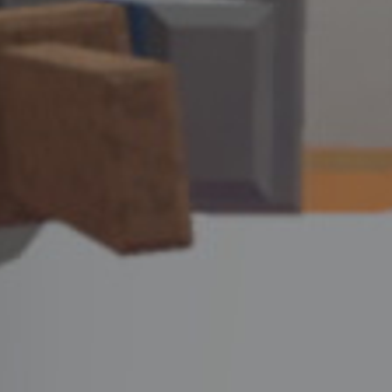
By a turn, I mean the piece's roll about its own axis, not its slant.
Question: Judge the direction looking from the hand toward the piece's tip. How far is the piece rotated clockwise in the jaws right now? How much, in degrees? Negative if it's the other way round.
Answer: 7
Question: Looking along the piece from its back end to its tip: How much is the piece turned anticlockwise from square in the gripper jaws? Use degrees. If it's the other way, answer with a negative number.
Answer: -7
